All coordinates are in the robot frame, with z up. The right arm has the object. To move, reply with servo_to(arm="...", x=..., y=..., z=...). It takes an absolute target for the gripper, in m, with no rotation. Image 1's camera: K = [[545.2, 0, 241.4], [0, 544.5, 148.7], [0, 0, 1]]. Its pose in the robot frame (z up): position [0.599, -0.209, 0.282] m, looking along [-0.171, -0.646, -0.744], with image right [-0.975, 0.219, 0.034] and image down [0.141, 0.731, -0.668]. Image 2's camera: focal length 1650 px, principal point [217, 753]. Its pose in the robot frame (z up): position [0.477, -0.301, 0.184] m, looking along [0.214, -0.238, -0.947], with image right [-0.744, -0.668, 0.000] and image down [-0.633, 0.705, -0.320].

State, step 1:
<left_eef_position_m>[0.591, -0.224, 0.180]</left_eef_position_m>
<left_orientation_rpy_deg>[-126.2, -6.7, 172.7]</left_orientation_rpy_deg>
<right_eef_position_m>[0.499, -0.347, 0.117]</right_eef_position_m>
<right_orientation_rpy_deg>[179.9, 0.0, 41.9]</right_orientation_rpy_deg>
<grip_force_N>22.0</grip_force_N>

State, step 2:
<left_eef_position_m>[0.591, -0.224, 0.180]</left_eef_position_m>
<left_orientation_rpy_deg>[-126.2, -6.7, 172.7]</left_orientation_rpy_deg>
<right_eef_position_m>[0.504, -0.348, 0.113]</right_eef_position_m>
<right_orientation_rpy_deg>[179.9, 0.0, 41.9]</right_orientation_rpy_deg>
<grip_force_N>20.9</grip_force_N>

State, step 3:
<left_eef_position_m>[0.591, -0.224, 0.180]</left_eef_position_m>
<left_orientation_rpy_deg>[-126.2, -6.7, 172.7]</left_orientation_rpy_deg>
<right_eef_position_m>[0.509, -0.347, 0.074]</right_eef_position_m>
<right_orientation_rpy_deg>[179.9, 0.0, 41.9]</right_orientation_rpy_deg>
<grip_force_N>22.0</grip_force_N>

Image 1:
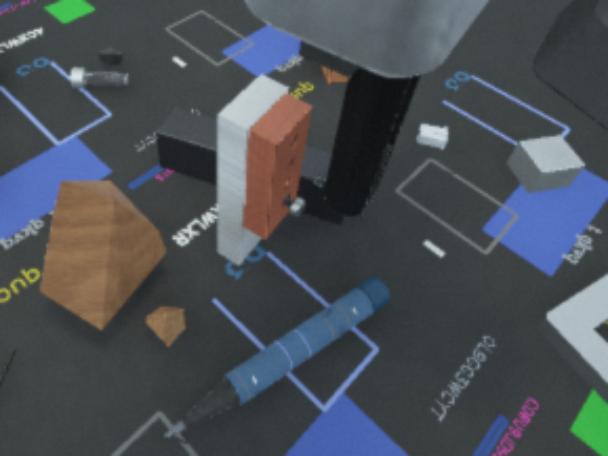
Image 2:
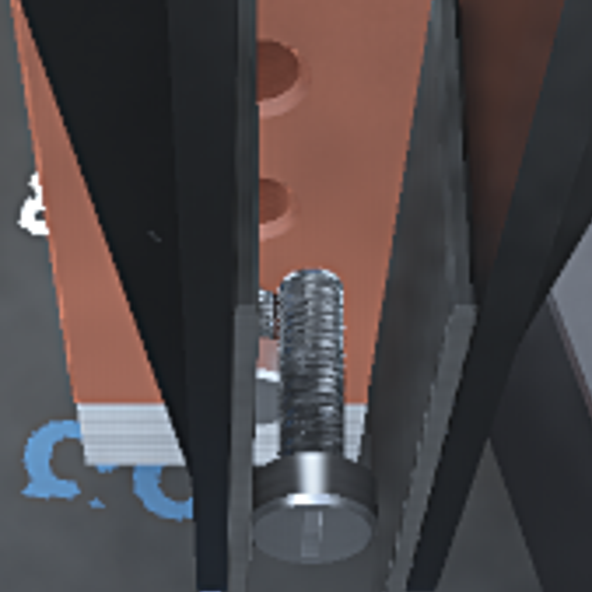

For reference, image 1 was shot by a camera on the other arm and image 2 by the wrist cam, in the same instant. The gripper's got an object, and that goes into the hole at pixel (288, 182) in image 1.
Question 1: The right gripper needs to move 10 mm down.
servo_to(arm="right", x=0.509, y=-0.347, z=0.064)
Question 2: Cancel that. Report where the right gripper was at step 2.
[0.504, -0.348, 0.113]
